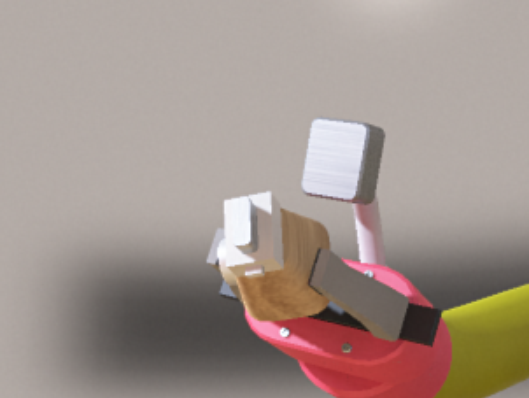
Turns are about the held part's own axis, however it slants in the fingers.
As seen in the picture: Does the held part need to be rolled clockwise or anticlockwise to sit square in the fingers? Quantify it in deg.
23 deg clockwise
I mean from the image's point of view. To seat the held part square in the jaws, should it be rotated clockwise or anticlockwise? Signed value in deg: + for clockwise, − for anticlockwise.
23
